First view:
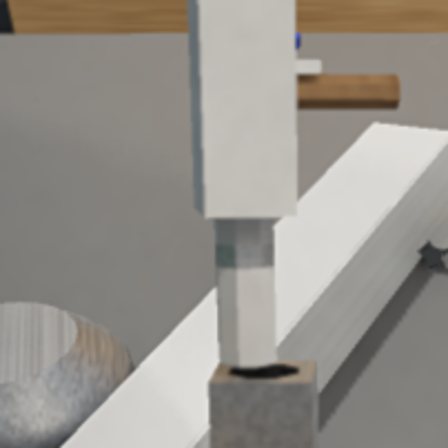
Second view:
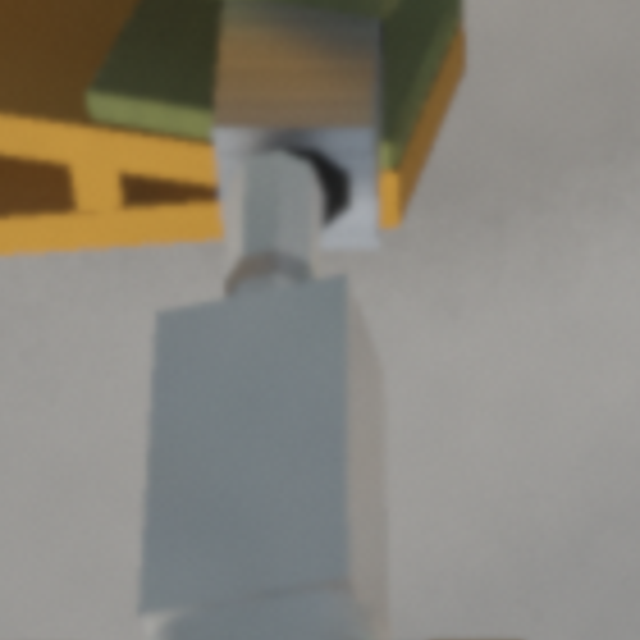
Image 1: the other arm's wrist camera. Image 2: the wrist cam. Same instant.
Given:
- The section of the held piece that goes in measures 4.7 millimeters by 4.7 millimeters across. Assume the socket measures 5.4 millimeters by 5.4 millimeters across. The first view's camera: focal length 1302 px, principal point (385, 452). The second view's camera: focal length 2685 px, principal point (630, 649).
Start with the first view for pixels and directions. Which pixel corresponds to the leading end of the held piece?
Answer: (247, 361)
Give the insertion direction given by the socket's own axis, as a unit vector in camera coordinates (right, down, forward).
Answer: [0.00, 0.96, 0.29]
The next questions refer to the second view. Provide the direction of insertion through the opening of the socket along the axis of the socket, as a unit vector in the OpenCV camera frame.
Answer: [-0.04, -0.77, 0.64]
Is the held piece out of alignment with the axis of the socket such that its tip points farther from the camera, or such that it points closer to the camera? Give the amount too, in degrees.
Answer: closer, 0.1°
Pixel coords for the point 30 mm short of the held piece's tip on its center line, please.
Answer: (267, 595)
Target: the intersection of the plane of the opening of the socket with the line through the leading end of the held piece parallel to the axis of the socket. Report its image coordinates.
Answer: (275, 171)
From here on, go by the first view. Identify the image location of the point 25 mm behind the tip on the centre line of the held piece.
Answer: (240, 54)
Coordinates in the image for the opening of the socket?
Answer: (264, 370)
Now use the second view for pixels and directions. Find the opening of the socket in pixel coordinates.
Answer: (297, 190)
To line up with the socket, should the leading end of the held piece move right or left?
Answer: right
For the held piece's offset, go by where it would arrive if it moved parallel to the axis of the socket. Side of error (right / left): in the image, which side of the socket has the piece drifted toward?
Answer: Left
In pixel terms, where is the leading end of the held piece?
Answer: (274, 184)
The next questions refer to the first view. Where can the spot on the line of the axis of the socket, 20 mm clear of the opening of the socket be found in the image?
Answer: (257, 132)
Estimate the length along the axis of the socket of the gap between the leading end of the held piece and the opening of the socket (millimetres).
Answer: 1.1 mm
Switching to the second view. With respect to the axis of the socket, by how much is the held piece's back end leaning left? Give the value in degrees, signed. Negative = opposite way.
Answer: -1.8
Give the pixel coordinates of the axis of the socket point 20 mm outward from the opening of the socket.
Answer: (282, 447)
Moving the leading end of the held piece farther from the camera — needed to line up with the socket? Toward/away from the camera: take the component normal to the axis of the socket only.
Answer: yes
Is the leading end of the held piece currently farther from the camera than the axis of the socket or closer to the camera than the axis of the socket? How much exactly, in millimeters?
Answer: closer, 1.2 mm
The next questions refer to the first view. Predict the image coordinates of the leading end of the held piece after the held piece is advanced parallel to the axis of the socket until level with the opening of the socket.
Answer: (247, 373)
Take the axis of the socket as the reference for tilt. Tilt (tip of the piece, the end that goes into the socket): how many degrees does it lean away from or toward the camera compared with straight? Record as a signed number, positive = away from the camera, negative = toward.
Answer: -1.7°
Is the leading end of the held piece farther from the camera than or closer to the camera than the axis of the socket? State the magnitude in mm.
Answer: closer, 1.0 mm
